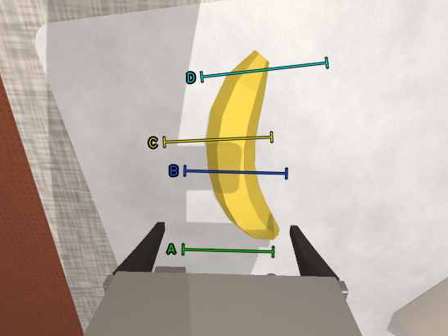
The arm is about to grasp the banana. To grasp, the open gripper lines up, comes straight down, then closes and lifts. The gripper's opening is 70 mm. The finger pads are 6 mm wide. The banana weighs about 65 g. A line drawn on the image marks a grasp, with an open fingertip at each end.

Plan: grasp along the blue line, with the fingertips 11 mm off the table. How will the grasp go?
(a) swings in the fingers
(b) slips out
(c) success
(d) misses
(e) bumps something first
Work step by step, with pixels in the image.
Open fingertips: [184, 170] and [286, 173]
Way in: clear.
The fingers overlap it by 17 mm from their tips.
Width at the pads: 33 mm
Once gripped, the pads press on it about 5° from head-on.
Weight: about 65 g
Center of mass: [240, 166], 10 mm horizontally from the middle of where it's gripped
The pads can hold that.
Answer: c
